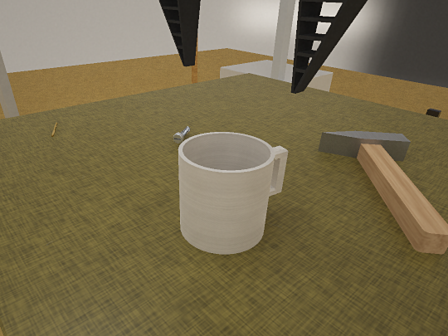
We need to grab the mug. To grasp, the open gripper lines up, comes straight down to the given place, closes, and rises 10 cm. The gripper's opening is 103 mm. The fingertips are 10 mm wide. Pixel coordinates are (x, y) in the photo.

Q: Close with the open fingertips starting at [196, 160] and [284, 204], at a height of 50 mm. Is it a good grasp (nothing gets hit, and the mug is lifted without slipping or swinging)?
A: Yes.
